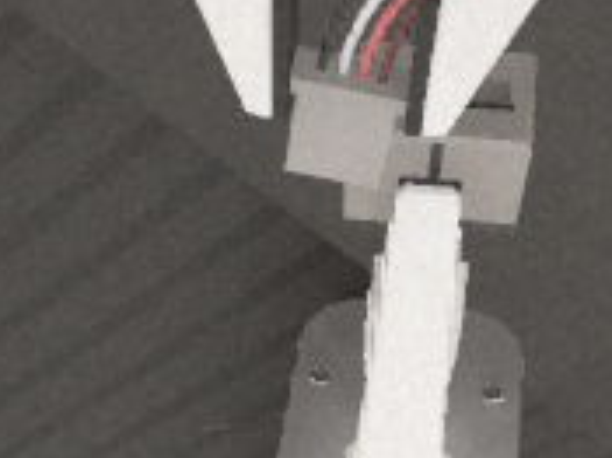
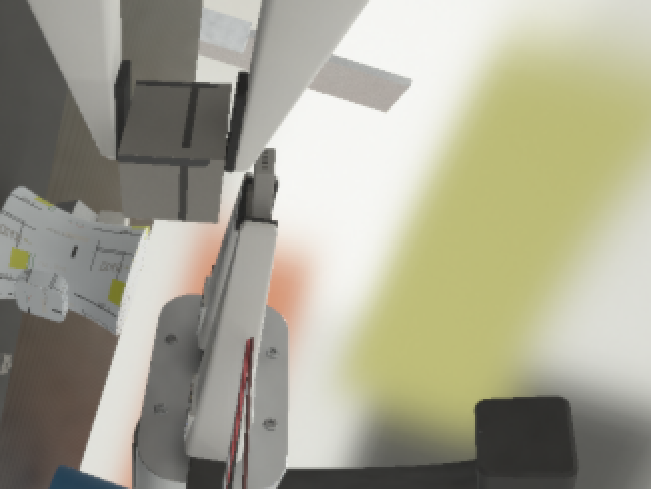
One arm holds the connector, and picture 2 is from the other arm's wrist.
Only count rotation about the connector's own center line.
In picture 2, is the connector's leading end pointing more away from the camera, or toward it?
Toward
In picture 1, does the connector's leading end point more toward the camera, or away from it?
Away
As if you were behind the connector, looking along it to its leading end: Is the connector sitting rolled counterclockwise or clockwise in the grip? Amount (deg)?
0°
